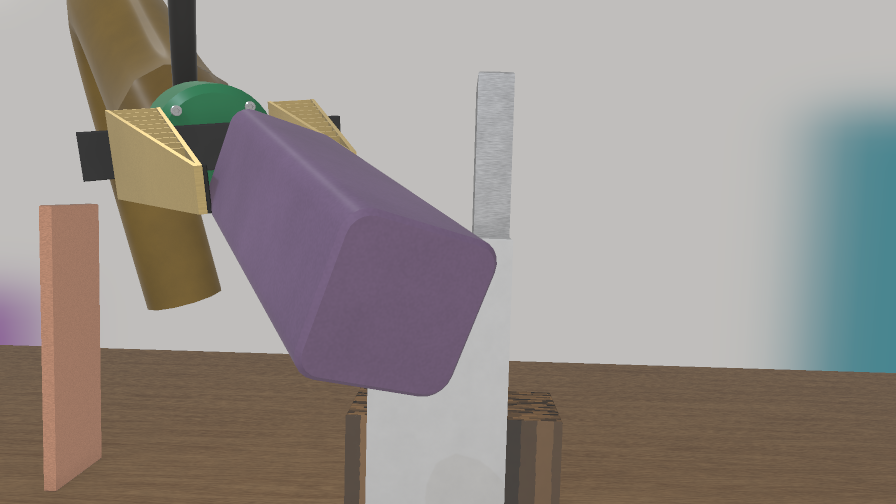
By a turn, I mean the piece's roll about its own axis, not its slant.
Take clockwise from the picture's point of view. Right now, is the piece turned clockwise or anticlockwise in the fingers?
Clockwise
